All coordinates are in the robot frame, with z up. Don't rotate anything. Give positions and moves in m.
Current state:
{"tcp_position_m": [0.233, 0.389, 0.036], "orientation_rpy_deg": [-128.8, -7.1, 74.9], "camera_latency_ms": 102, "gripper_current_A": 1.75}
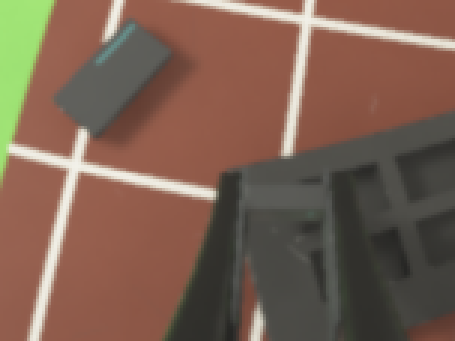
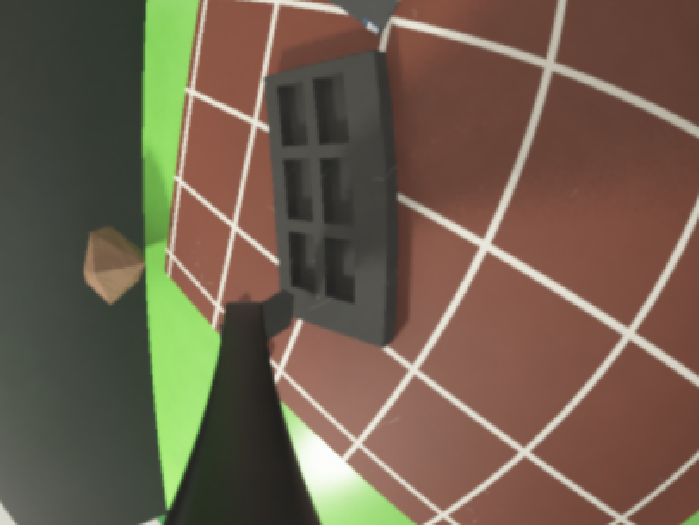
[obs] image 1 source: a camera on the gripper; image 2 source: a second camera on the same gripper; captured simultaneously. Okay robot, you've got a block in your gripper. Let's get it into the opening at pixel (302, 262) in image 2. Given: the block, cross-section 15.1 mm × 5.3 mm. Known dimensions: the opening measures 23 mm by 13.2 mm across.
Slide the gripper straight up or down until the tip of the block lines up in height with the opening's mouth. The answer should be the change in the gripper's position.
[0.000, 0.000, -0.009]
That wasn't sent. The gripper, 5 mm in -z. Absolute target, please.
[0.233, 0.389, 0.031]
